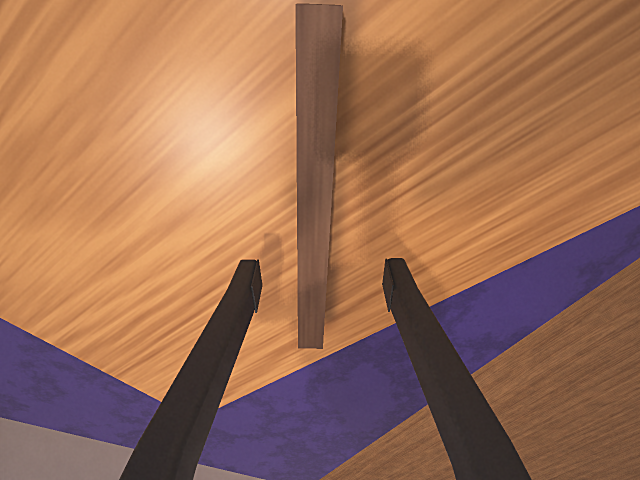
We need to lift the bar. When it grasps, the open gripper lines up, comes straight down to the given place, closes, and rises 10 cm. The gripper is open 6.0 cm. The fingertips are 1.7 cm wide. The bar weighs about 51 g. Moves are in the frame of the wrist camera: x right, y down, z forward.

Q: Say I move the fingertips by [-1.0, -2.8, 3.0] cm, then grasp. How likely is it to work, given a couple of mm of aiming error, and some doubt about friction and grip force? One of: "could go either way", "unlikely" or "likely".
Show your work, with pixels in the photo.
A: Open fingertips: [252, 219] and [357, 218]
Their height above the table: 1.2 cm
Way in: clear.
The fingers overlap it by 1.2 cm from their tips.
Width at the pads: 1.8 cm
Once gripped, the pads press on it head-on.
Weight: about 51 g
Center of mass: [313, 219], 0.0 cm horizontally from the middle of where it's gripped
The pads can hold that.
Answer: likely

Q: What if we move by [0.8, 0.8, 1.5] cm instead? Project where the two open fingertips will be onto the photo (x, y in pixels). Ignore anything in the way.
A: [280, 284] and [392, 284]

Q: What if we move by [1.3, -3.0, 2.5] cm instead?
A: [292, 215] and [398, 214]

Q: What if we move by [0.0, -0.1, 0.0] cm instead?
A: [261, 269] and [384, 268]

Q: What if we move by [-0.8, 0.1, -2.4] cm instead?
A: [232, 281] and [376, 279]
